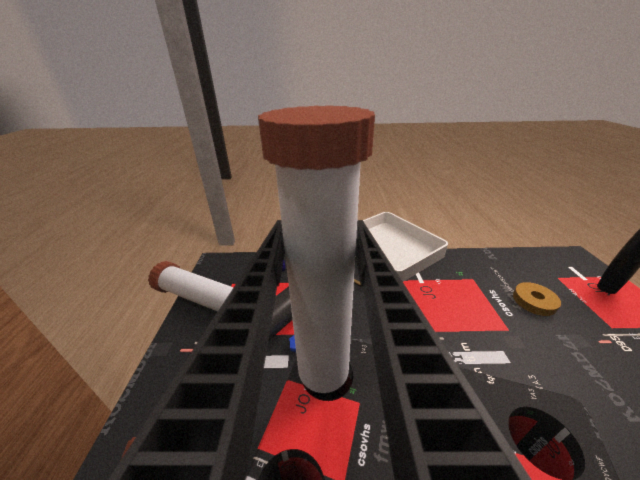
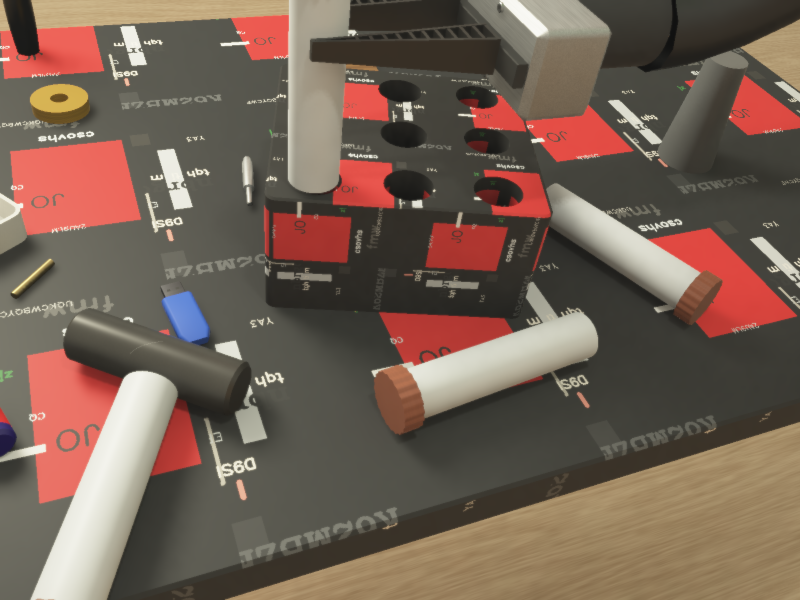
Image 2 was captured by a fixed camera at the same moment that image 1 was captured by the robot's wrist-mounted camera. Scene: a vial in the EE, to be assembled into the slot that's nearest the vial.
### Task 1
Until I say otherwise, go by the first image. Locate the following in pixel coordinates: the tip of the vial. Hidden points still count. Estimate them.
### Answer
(323, 368)

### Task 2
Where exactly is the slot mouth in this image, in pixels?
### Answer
(327, 374)

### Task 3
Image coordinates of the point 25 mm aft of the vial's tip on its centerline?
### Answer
(322, 340)

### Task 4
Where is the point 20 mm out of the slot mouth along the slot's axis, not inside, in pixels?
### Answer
(327, 352)

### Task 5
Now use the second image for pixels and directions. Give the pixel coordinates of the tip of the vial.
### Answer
(313, 178)

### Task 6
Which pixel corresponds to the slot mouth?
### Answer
(316, 178)

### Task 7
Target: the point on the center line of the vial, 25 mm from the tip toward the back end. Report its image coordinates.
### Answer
(314, 140)

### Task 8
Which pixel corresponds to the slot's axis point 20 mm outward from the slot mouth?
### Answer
(317, 148)

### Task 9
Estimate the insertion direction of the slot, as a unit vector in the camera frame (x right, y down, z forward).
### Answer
[-0.12, 0.71, 0.69]

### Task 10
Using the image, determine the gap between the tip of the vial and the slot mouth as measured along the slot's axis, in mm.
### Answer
1.8

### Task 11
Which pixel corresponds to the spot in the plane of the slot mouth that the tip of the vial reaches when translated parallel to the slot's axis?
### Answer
(313, 181)

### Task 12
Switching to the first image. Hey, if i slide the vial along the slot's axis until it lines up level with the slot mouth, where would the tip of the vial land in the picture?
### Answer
(323, 370)

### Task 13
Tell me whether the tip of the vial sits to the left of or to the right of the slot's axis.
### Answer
left

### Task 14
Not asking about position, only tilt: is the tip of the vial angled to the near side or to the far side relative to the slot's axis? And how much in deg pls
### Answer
1° to the near side

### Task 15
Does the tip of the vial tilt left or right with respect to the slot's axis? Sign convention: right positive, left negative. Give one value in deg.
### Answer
1

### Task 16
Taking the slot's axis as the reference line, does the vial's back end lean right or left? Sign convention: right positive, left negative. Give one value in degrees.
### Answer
-1

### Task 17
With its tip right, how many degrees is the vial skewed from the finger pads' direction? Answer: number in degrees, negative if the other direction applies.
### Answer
1

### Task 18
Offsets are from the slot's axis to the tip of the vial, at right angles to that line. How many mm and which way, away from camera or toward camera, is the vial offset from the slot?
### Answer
2.2 mm away from the camera.

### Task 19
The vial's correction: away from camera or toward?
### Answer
Toward the camera.
